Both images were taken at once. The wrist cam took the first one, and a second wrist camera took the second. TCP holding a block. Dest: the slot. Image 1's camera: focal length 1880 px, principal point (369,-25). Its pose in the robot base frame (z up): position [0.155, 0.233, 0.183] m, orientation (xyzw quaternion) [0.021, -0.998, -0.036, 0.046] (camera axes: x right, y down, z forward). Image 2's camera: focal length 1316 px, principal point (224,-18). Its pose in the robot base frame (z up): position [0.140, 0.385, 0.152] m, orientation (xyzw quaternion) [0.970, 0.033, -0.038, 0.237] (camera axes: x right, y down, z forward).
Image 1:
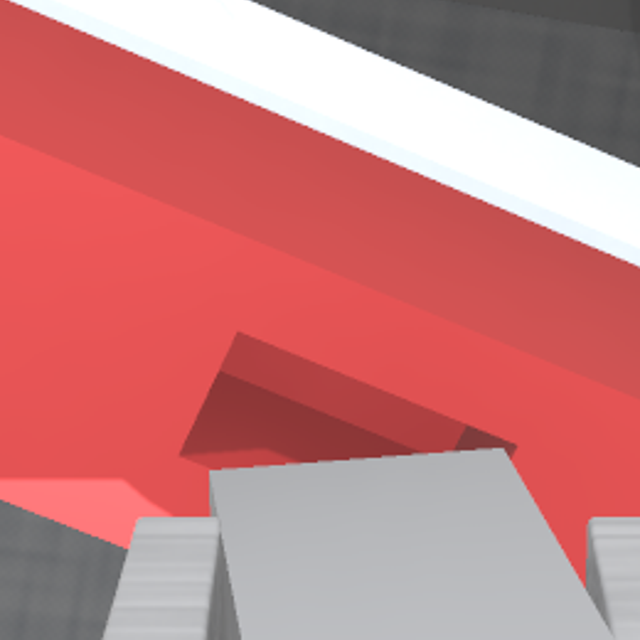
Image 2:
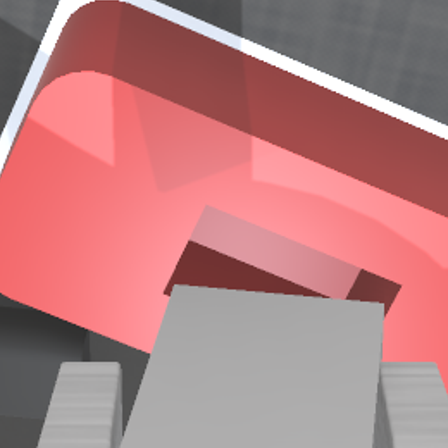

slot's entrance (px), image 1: (348,450)
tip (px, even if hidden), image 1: (357,518)
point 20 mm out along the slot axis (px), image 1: (344,596)
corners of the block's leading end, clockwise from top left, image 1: (215,473), (494,452), (494,562), (218,586)
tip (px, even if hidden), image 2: (278,329)
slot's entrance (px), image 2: (282,289)
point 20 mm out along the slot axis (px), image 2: (291,385)
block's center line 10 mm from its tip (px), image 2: (266,390)
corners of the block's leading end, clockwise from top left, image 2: (180,285), (379,303), (376,373), (181,354)
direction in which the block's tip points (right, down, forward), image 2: [0.16, -0.38, 0.91]
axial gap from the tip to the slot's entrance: 9.5 mm
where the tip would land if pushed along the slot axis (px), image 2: (274,287)
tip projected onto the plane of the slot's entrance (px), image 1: (358,454)

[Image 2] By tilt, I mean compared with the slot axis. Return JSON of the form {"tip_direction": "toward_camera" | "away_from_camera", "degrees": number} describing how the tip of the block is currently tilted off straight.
{"tip_direction": "toward_camera", "degrees": 6}

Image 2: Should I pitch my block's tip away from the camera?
Yes.

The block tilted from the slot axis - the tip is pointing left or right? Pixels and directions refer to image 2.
right

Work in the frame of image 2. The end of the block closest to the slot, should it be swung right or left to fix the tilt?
It should be swung left.

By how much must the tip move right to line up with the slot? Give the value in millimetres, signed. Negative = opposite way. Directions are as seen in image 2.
0.8

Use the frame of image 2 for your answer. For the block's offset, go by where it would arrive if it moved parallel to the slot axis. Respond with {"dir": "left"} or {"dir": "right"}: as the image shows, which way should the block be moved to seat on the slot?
{"dir": "right"}

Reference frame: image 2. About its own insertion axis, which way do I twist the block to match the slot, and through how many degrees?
Clockwise, through 24 degrees.

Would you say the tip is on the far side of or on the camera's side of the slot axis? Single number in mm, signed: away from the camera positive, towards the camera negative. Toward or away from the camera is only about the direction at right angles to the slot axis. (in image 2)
-0.4

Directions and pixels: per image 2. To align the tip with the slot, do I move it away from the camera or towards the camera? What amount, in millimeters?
0.4 mm away
